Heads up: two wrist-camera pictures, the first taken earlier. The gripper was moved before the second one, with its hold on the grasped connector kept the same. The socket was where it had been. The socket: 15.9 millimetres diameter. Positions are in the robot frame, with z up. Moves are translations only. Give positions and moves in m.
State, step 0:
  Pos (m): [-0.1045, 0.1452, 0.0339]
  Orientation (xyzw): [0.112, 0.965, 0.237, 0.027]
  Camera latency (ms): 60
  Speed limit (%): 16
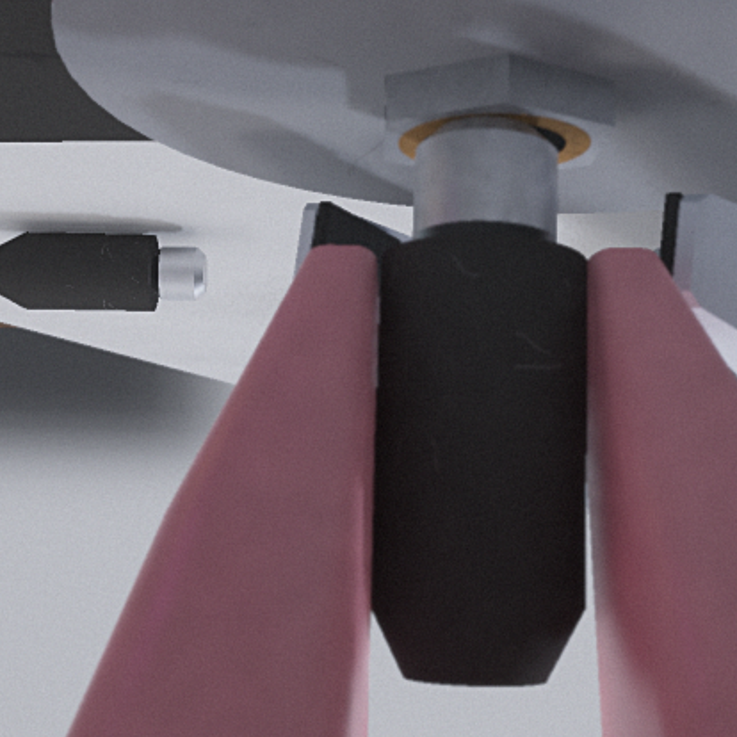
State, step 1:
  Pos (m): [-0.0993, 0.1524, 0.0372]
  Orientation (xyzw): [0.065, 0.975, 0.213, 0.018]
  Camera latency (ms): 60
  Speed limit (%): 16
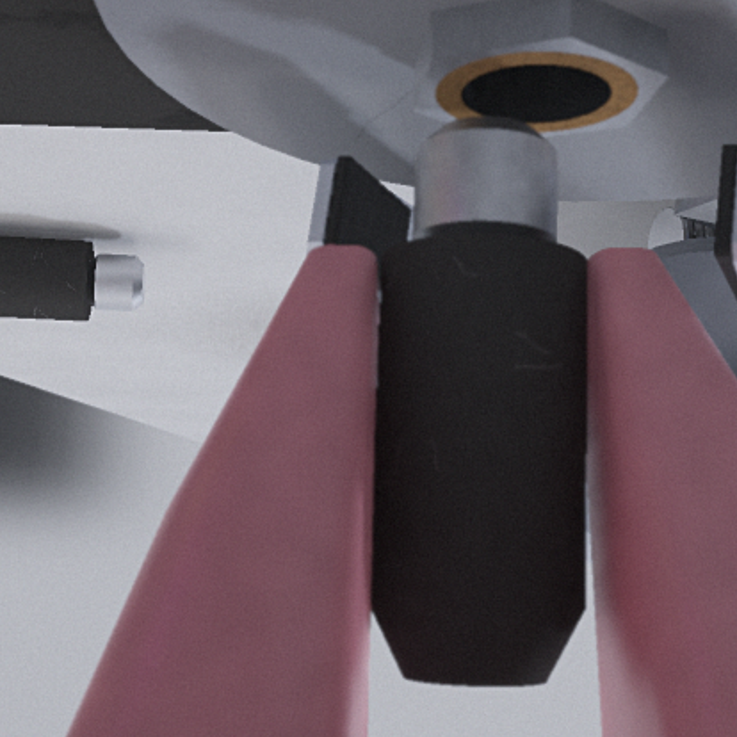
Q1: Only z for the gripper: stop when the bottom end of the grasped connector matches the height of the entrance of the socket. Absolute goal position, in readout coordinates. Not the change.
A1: [-0.0993, 0.1524, 0.0334]
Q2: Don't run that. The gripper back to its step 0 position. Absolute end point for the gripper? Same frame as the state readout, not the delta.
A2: [-0.1045, 0.1452, 0.0339]
